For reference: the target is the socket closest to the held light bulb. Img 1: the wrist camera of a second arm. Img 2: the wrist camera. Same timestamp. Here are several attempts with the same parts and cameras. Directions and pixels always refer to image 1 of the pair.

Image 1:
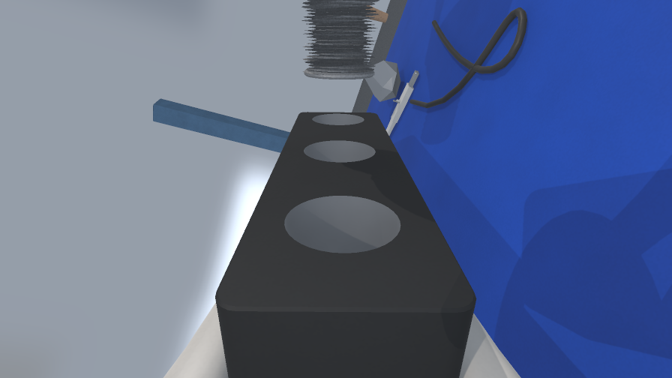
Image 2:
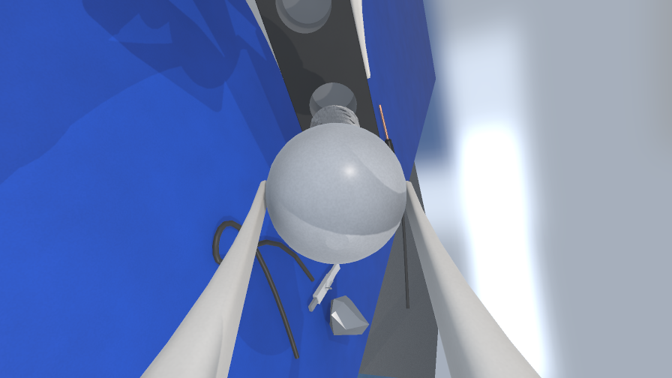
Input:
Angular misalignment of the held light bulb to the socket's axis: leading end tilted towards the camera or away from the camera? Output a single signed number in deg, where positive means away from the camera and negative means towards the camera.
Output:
0
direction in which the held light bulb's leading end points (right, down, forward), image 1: [-0.01, 0.92, 0.40]

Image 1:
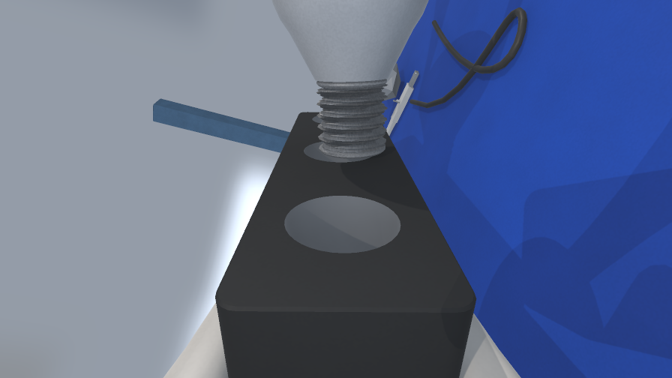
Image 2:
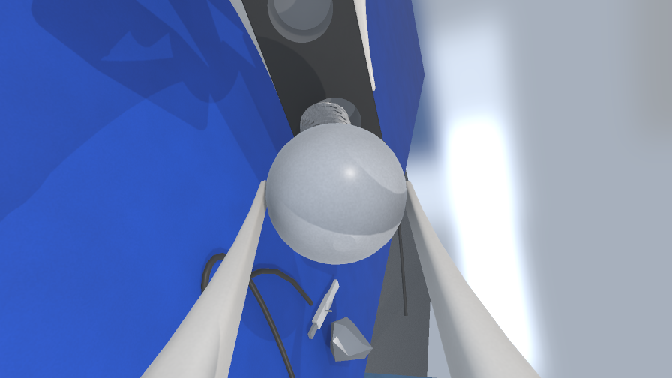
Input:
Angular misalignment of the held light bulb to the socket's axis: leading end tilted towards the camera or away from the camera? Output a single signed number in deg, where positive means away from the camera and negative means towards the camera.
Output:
-2
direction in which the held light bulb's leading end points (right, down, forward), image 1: [0.03, 0.93, 0.37]

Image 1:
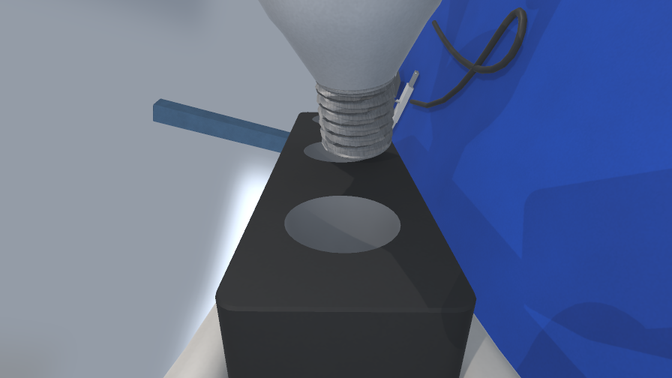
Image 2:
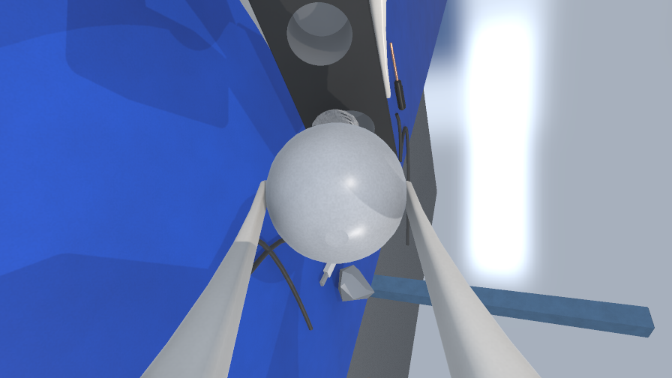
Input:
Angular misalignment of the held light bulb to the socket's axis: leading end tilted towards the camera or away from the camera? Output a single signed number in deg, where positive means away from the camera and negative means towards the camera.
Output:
19
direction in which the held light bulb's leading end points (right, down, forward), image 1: [0.07, 0.74, 0.67]

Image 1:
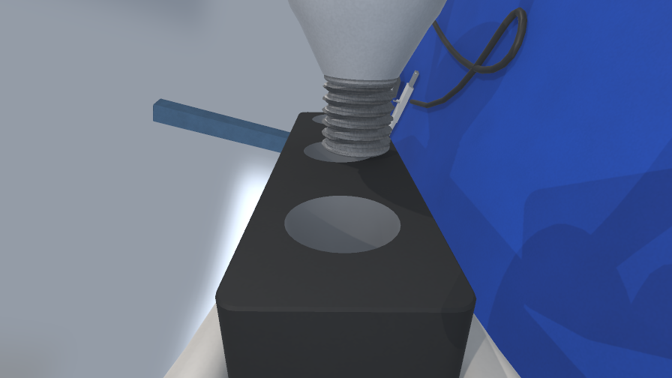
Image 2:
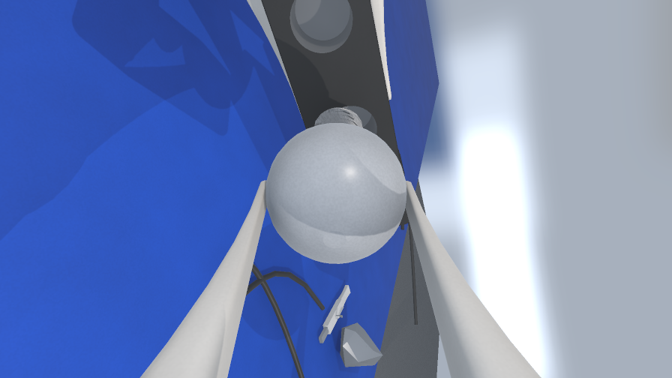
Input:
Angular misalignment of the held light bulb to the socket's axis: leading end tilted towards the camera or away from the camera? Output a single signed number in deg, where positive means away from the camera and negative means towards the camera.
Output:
2
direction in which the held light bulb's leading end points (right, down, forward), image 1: [-0.04, 0.90, 0.43]

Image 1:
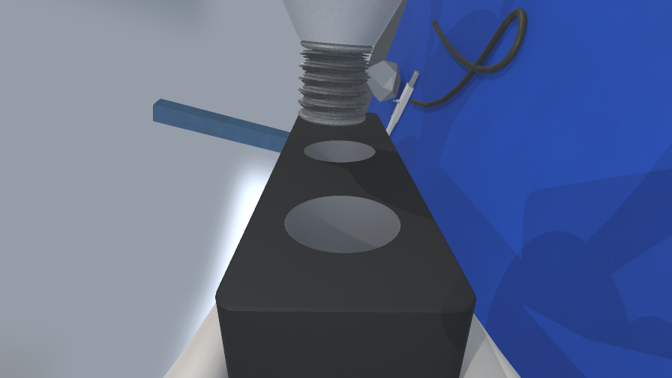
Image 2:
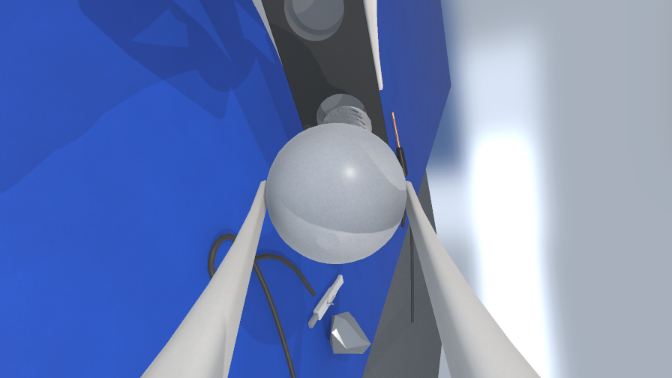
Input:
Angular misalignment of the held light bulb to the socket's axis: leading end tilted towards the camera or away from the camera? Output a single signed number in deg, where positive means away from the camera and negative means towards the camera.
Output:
1
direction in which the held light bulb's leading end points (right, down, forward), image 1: [-0.07, 0.91, 0.42]

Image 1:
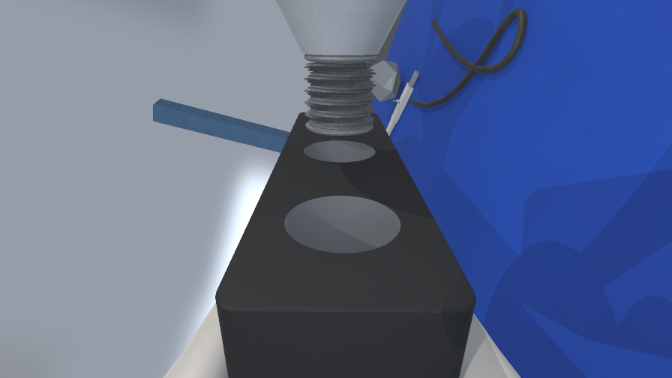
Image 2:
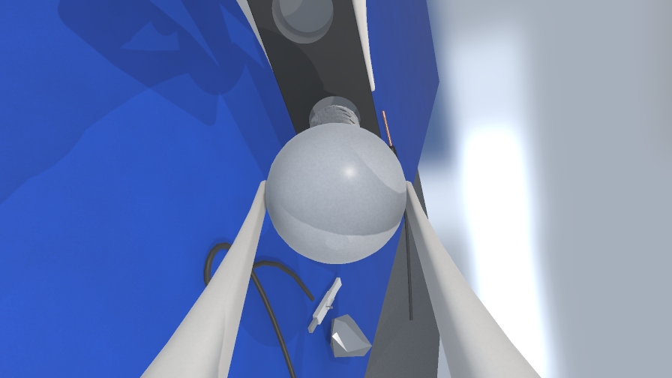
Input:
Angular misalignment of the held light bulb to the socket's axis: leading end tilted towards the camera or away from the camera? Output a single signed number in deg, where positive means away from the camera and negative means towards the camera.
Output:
0
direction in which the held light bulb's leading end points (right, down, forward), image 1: [0.00, 0.92, 0.40]
